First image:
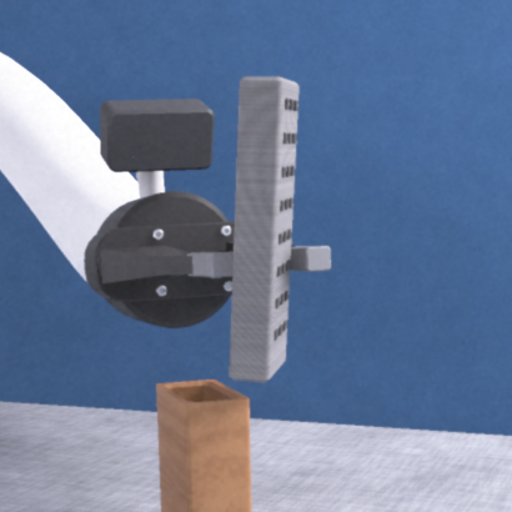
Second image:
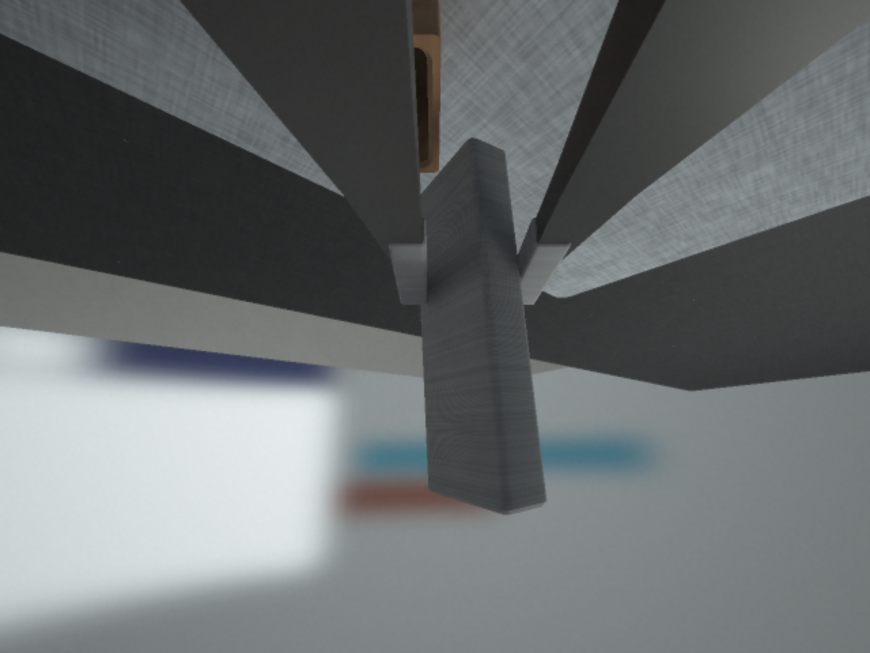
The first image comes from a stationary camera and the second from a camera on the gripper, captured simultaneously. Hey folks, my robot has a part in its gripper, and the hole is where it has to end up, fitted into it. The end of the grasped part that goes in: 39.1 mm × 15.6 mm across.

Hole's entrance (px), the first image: [200, 391]
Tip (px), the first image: [258, 371]
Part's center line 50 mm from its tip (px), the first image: [263, 243]
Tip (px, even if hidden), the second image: [456, 176]
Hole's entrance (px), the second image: [400, 117]
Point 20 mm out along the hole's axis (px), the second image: [399, 165]
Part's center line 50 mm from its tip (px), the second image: [466, 305]
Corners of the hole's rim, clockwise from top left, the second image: [360, 51], [426, 50], [429, 165], [382, 165]
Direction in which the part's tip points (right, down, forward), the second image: [-0.05, -0.97, 0.24]
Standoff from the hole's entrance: 9.3 mm
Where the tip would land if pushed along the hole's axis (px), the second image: [455, 156]
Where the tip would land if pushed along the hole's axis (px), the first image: [258, 394]
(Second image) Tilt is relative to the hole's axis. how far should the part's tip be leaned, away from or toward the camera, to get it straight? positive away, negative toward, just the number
+5°
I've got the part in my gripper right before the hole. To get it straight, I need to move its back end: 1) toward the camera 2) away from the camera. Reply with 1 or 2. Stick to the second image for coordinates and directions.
1
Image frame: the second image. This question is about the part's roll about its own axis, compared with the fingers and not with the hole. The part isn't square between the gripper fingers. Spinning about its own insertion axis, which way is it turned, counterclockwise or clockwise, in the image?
clockwise
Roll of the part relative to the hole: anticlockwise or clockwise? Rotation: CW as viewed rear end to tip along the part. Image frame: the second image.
Clockwise
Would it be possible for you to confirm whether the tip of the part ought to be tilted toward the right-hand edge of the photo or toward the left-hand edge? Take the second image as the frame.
It ought to be tilted toward the right-hand edge.
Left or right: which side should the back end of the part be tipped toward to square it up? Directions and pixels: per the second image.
Left
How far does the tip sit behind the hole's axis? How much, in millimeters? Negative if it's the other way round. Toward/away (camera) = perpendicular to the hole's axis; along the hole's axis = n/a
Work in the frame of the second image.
16.7
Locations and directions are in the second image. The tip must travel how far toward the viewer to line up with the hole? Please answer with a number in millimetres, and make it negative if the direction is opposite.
16.7
